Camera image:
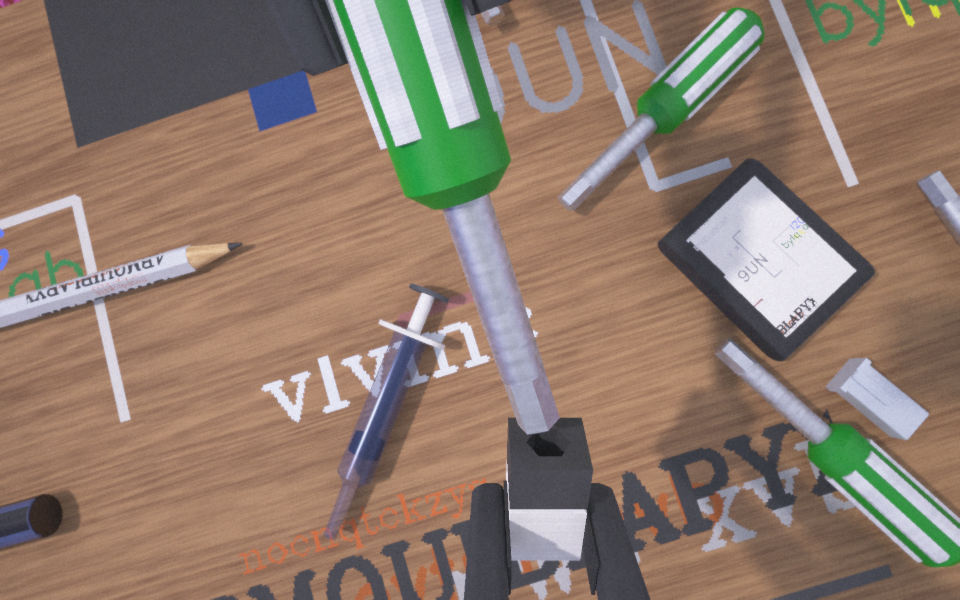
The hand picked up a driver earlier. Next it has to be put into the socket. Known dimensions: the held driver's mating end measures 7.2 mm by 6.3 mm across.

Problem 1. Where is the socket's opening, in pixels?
(548,442)
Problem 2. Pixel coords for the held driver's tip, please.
(539,423)
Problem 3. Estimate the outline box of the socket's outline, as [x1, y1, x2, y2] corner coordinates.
[527, 428, 569, 456]
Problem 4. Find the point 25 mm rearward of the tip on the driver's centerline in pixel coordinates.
(495,290)
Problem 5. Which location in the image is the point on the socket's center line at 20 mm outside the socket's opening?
(556,348)
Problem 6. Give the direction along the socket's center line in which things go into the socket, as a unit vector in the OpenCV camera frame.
[0.00, 0.86, 0.52]
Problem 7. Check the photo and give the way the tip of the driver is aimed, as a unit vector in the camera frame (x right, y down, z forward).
[0.31, 0.89, 0.33]
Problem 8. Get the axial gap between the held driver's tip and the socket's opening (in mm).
5
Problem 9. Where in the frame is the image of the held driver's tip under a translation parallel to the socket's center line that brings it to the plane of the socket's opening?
(538,443)
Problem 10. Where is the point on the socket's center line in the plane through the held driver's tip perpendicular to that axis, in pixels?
(550,421)
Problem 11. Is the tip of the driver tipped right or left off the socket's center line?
Right
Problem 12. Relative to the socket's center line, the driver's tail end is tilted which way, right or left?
Left
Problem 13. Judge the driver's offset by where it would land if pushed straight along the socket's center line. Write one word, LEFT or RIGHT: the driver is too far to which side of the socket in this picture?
LEFT
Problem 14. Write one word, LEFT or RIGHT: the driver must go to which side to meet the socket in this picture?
RIGHT
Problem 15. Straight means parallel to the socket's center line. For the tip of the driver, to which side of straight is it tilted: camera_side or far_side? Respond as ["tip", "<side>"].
["tip", "camera_side"]
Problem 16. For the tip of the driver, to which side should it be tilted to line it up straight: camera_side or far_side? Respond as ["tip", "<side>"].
["tip", "far_side"]
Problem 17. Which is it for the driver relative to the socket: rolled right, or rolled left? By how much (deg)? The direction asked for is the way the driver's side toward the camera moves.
8° left
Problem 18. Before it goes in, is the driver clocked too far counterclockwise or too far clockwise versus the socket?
clockwise
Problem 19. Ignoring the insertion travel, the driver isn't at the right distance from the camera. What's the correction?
Move it farther from the camera.
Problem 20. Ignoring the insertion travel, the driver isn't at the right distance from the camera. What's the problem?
It's too close to the camera.
